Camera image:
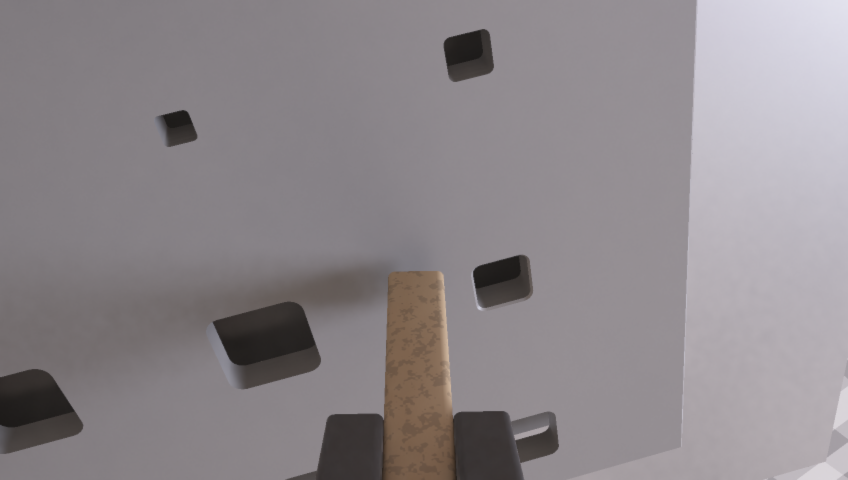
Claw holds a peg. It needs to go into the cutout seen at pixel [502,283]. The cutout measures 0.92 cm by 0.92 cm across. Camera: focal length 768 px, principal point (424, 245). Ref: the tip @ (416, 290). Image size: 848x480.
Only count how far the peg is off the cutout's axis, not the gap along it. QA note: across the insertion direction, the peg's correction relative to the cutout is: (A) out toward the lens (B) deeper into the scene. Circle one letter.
B
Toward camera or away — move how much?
8.0 mm away from the camera.
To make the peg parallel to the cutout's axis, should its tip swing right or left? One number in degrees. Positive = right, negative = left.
-10
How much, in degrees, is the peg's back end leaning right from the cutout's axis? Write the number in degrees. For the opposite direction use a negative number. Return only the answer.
-10
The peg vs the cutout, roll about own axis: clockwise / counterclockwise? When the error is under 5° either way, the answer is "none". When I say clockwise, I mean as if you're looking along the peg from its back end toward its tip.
Clockwise
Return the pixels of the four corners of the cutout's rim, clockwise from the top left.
(472, 268), (526, 254), (531, 297), (479, 311)
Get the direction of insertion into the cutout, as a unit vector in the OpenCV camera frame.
[-0.20, -0.55, 0.81]
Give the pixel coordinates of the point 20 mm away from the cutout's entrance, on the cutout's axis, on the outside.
(541, 365)
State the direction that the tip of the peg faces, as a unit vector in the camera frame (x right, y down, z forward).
[-0.02, -0.57, 0.82]
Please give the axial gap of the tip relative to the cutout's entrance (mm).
3.5 mm
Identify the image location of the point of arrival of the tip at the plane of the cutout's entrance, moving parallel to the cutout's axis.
(412, 277)
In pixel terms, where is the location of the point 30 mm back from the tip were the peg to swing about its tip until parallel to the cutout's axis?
(461, 435)
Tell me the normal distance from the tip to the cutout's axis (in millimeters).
15.6 mm
